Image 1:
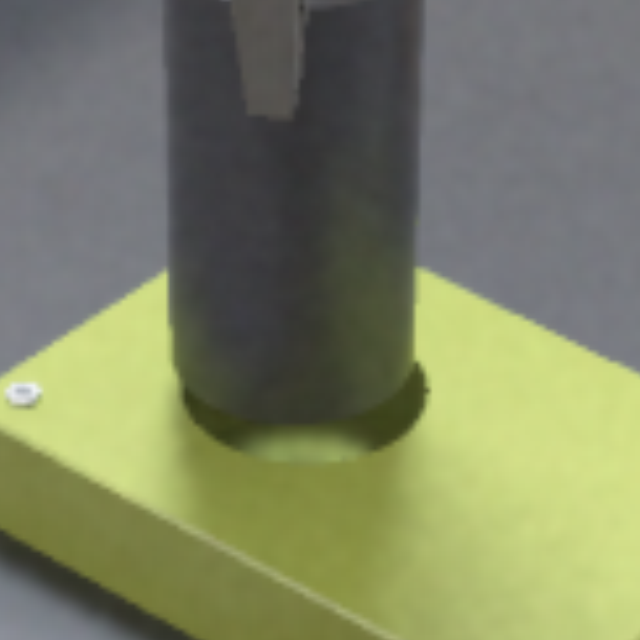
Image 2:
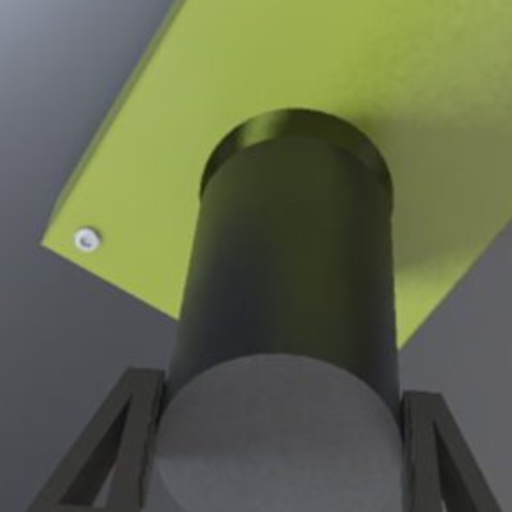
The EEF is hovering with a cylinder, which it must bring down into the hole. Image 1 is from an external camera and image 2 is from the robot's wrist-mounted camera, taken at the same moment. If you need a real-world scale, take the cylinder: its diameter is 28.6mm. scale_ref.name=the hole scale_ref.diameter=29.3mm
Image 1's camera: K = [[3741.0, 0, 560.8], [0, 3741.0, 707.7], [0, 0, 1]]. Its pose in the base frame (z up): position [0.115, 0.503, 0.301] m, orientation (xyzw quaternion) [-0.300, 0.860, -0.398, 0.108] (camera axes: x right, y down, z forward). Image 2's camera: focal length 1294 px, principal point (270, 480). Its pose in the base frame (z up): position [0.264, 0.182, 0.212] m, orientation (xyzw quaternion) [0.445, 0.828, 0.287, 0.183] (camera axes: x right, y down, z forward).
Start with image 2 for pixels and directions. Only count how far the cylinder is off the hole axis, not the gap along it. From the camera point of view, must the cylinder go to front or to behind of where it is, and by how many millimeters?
To front, 1.6 mm
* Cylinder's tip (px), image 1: (292, 351)
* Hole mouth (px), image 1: (305, 388)
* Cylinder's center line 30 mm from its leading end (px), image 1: (293, 133)
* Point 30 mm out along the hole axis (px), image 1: (307, 173)
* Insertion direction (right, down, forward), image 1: [-0.05, 0.75, 0.66]
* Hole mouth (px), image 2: (296, 200)
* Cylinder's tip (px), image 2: (294, 226)
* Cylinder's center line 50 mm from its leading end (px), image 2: (280, 432)
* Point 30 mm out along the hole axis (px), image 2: (288, 307)
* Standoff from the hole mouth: 5.1 mm
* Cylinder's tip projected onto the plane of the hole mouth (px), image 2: (295, 210)
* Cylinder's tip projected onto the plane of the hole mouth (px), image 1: (292, 386)
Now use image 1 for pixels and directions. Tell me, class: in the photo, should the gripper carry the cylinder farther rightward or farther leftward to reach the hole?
It should carry it farther rightward.
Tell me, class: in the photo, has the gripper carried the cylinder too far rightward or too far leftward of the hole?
It has carried it too far leftward.
